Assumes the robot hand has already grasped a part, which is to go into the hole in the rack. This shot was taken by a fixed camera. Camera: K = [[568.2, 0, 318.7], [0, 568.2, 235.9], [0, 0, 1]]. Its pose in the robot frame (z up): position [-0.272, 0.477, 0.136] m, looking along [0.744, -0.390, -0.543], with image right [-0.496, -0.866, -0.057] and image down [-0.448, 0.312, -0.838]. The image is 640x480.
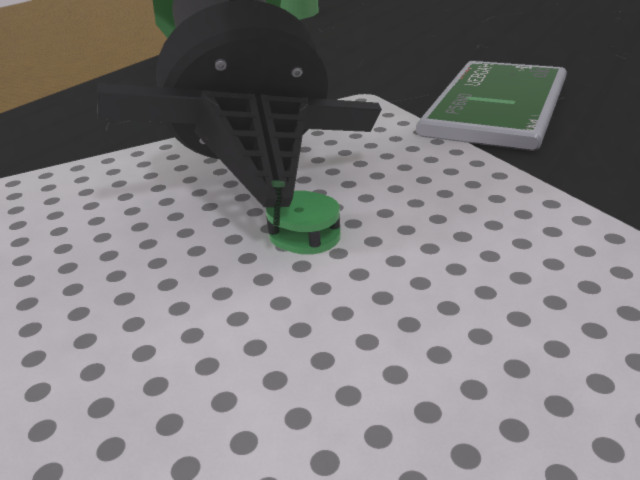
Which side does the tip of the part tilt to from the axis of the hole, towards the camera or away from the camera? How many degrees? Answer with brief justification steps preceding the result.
If it were straight, the part would be seen about 59° from end-on
It's seen about 79° from end-on
Its back end leans 79 - 59 = 20° away from the camera, so its tip points towards the camera
=> Towards, 20°
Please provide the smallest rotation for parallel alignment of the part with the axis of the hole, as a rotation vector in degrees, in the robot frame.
[-16, -15, 0]
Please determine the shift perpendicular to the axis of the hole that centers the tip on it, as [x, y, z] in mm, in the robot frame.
[6.8, -14.1, 0.0]
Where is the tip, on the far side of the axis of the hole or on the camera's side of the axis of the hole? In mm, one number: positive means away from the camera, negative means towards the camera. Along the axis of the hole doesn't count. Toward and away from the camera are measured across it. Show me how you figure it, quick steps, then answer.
Tip at (276, 225), hole at (299, 209)
Gap along the axis ≈ 0.7 mm
Pushed straight in, it lands at (276, 226)
Its miss has a component of 14.7 px towards the camera
Scale that way ≈ 1.23 px/mm
Offset = 14.7 / 1.23 = 12.0 mm
=> -12.0
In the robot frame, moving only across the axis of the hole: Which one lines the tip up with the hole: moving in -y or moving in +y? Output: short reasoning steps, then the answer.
Move right ≈ 10.1 mm, along [-0.41, -0.91, 0.00]
Move away from the camera ≈ 11.9 mm, along [0.91, -0.41, 0.00]
y: 10.1 × -0.91 + 11.9 × -0.41 = -14.1 mm
=> -y
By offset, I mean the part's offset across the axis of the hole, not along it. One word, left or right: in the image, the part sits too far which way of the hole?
left
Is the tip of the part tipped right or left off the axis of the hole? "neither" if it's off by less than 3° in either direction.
Left
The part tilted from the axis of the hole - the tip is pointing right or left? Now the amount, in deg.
Left, 8°
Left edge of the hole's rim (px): (294, 210)
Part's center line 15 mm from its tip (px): (277, 188)
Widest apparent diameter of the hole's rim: 10 px
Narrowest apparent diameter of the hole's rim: 5 px
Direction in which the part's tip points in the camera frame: [-0.06, 0.98, 0.21]
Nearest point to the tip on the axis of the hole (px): (298, 208)
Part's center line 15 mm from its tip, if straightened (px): (272, 193)
